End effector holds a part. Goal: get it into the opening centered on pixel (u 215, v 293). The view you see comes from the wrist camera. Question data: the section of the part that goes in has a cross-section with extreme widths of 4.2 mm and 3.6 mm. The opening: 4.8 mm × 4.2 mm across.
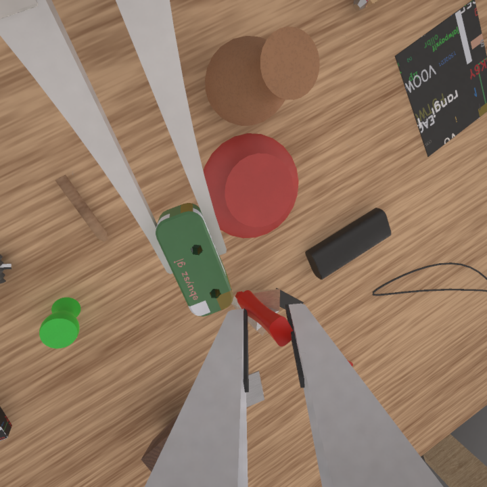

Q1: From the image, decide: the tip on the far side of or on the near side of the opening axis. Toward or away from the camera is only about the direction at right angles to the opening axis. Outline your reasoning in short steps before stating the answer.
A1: Tip at (239, 295), opening at (215, 293)
Gap along the axis ≈ 1.6 mm
Pushed straight in, it lands at (238, 293)
Its miss has a component of 5.9 px to the far side
Scale that way ≈ 2.12 px/mm
Offset = 5.9 / 2.12 = 2.8 mm
Answer: far side
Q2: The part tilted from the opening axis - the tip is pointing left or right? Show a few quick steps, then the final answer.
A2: Tip at (239, 295)
30 mm back along its center line: (275, 326)
If it were straight, that would be at (252, 337)
The difference has a component of 24.9 px right
At about 2.97 px/mm, that's 24.9 / 2.97 = 8.4 mm
Its back end leans asin(8.4 / 30) = 16° that way, so its tip points left
Answer: left
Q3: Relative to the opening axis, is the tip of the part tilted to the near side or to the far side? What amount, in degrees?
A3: 2° to the far side
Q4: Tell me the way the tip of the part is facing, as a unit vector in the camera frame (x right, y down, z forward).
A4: [-0.42, -0.21, 0.88]
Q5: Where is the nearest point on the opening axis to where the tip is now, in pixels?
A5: (215, 295)
